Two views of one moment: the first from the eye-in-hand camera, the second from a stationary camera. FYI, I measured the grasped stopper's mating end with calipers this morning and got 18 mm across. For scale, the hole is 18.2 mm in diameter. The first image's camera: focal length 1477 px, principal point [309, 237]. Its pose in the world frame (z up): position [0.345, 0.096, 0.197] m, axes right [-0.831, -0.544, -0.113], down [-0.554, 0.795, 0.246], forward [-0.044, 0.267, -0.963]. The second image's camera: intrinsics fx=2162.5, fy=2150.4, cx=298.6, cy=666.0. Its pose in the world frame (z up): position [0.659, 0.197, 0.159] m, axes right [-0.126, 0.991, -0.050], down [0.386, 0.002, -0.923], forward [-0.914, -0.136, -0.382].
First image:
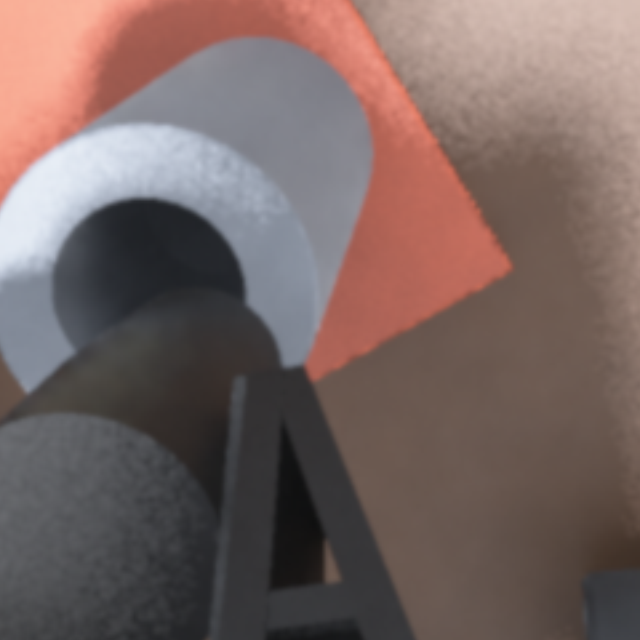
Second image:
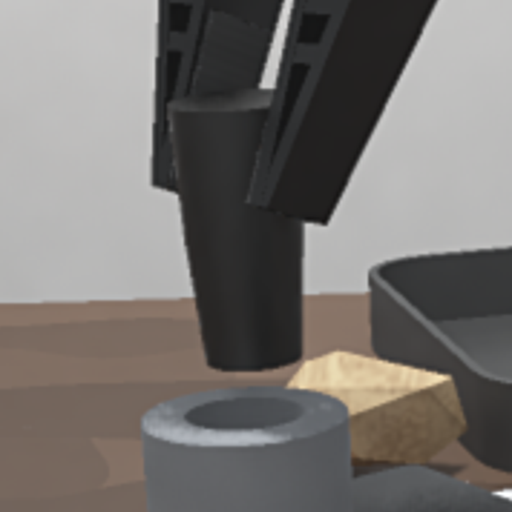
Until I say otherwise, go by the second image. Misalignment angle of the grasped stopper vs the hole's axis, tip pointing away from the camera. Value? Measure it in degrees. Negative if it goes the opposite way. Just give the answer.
+1
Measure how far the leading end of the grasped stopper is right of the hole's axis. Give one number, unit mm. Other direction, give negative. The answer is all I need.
+2.0
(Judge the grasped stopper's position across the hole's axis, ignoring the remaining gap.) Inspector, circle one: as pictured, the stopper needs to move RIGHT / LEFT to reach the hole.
Left
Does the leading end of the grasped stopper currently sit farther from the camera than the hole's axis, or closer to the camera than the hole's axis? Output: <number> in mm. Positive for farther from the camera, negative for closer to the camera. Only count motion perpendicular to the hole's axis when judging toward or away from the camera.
+7.2
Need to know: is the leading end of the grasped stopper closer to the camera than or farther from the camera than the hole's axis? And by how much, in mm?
7.2 mm farther
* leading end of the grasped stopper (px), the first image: [199, 369]
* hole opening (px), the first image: [148, 294]
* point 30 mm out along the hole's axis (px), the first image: [57, 412]
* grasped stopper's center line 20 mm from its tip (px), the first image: [146, 451]
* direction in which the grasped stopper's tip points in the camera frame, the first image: [0.12, -0.22, 0.97]
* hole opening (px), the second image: [244, 413]
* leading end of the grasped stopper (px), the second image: [254, 358]
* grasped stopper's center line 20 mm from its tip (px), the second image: [243, 228]
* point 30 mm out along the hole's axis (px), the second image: [232, 214]
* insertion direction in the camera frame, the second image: [0.05, 0.92, 0.38]
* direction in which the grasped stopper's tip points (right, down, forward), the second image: [0.07, 0.91, 0.40]
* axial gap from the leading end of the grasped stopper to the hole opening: 6.5 mm
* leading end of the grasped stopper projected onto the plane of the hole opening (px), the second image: [256, 399]
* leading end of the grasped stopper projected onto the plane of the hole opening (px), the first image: [212, 345]
